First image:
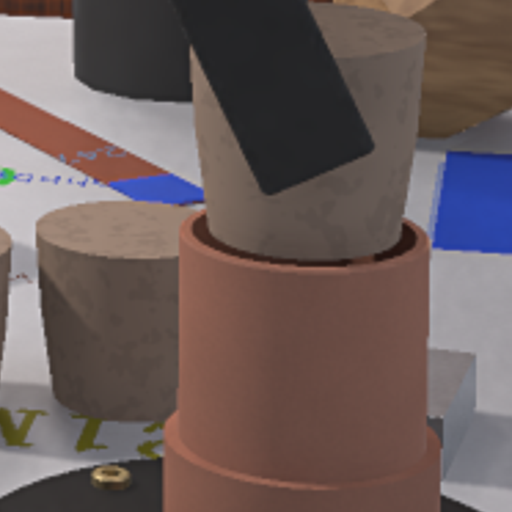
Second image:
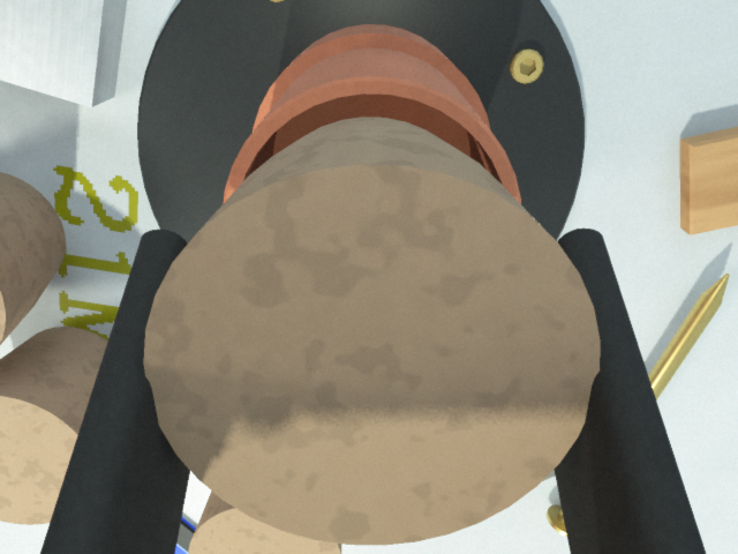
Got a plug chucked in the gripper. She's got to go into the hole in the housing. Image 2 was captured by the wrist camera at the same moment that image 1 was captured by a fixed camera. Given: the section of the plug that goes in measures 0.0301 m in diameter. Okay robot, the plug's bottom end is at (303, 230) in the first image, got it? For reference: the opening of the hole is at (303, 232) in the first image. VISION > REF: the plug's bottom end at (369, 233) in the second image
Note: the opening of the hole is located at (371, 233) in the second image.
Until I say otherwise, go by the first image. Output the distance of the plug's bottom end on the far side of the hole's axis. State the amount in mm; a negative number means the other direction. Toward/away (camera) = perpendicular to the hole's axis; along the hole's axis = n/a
0.2
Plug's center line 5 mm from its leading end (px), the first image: (304, 195)
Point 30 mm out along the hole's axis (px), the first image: (305, 22)
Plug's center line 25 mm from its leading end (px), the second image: (371, 354)
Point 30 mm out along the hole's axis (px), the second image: (372, 393)
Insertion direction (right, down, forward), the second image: [0.00, -0.44, 0.90]
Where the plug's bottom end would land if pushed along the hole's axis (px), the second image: (369, 232)
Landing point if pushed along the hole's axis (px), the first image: (303, 231)
